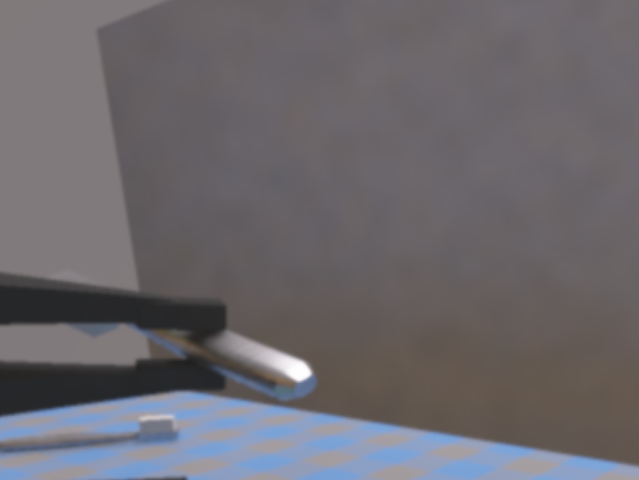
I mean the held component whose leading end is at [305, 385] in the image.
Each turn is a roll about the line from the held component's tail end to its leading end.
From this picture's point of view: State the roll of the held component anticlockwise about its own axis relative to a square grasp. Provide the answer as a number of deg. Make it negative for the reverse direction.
+15
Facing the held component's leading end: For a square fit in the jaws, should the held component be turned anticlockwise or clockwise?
clockwise
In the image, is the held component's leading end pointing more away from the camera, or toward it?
toward
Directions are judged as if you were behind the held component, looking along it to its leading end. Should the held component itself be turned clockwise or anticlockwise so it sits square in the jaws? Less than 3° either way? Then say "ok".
anticlockwise
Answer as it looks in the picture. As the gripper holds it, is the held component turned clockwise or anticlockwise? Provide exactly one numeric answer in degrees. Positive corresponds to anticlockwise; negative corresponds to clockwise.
+15
